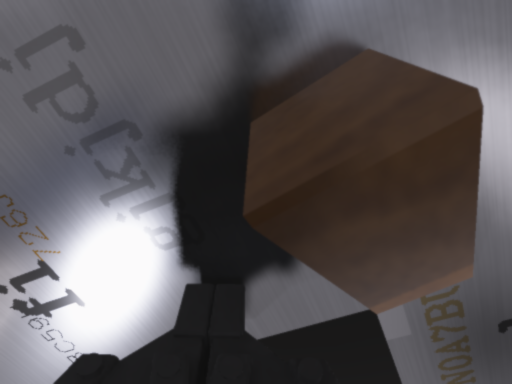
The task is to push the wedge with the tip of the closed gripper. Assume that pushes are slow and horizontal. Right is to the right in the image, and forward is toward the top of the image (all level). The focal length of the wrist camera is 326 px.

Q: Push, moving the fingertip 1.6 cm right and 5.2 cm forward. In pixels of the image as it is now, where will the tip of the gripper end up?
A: [282, 127]

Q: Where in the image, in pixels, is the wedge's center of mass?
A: [371, 203]

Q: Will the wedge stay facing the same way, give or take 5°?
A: No.

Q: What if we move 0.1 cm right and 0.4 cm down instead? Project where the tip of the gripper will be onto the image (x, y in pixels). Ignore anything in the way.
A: [222, 302]
